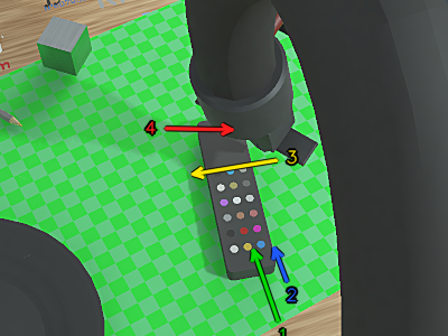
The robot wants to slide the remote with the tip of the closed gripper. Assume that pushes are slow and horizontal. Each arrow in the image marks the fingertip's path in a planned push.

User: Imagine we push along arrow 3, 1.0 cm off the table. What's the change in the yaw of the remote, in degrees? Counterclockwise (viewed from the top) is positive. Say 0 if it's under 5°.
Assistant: 40
